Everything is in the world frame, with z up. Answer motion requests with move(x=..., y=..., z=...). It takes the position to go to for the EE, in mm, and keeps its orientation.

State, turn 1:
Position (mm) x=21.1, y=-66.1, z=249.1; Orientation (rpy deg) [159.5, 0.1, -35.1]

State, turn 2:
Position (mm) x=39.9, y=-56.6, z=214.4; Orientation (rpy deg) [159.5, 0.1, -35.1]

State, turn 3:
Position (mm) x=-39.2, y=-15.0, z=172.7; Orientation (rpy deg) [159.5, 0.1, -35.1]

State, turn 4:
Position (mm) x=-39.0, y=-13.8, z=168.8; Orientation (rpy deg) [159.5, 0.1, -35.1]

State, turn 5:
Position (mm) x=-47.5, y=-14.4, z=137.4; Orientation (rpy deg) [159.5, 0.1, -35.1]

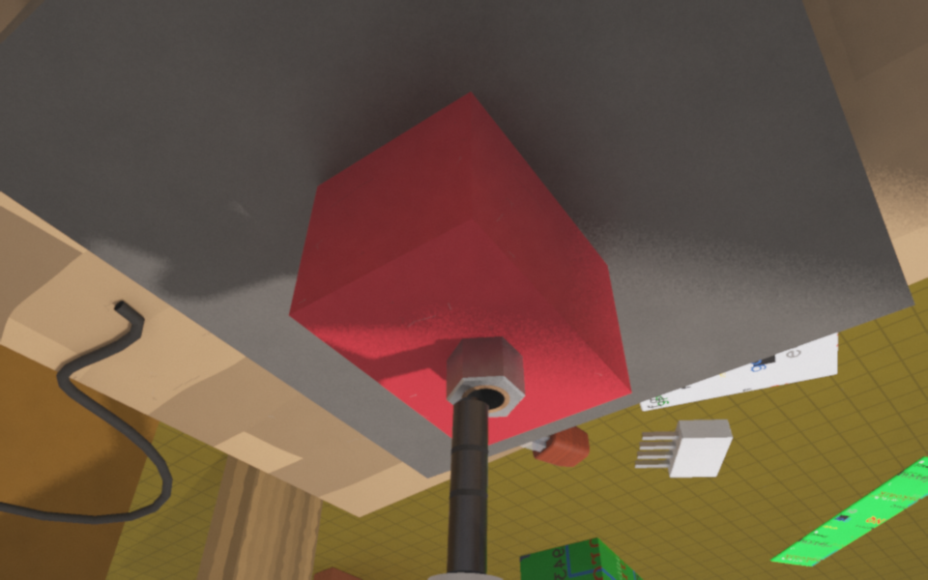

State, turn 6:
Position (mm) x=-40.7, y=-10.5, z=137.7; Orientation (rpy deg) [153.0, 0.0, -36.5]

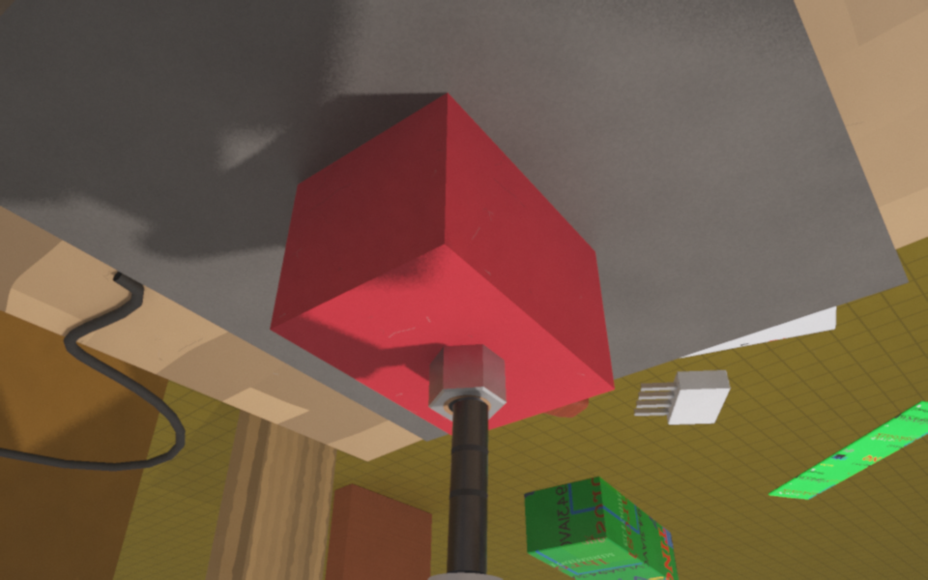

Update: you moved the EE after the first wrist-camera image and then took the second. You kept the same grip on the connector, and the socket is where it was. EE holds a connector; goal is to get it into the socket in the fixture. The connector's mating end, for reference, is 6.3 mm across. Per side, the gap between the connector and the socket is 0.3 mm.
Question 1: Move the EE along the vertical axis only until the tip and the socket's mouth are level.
move(x=-40.7, y=-10.5, z=136.2)
